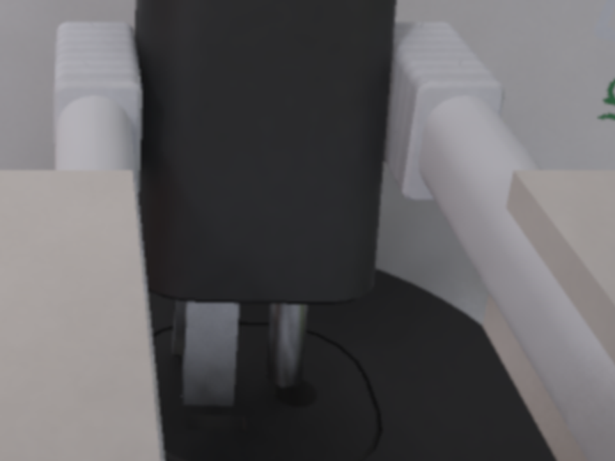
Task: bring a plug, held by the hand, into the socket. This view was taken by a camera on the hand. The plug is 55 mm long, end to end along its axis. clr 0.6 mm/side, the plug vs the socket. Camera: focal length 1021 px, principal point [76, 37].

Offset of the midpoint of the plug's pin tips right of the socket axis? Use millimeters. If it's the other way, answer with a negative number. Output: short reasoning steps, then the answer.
Tip at [239, 379], socket at [250, 390]
Gap along the axis ≈ 1.2 mm
Pushed straight in, it lands at [239, 386]
Its miss has a component of 11.3 px left
Scale that way ≈ 7.68 px/mm
Offset = 11.3 / 7.68 = 1.5 mm
Final answer: -1.5

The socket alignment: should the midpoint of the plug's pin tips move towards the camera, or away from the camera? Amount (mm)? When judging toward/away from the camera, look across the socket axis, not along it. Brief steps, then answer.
Tip at [239, 379], socket at [250, 390]
Gap along the axis ≈ 1.2 mm
Pushed straight in, it lands at [239, 386]
Its miss has a component of 2.5 px away from the camera
Scale that way ≈ 4.91 px/mm
Offset = 2.5 / 4.91 = 0.5 mm
Final answer: Towards, 0.5 mm

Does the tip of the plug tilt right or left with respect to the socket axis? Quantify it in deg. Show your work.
Tip at [239, 379]
50 mm back along its center line: [259, 7]
If it were straight, that would be at [265, 23]
The difference has a component of 7.6 px left
At about 8.49 px/mm, that's 7.6 / 8.49 = 0.9 mm
Its tail end leans asin(0.9 / 50) = 1° that way, so its tip points right
Final answer: Right, 1 degree

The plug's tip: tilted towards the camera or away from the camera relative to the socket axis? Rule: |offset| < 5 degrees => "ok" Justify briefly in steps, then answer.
If it were straight, the plug would be seen about 52° from end-on
It's seen about 61° from end-on
Its tail end leans 61 - 52 = 9° away from the camera, so its tip points towards the camera
Final answer: Towards

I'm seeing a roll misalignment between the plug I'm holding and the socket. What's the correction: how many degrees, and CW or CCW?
2° CW

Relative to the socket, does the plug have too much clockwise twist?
No.

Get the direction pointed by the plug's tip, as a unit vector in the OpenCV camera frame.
[-0.02, 0.98, 0.19]

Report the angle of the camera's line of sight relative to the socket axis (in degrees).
52 degrees
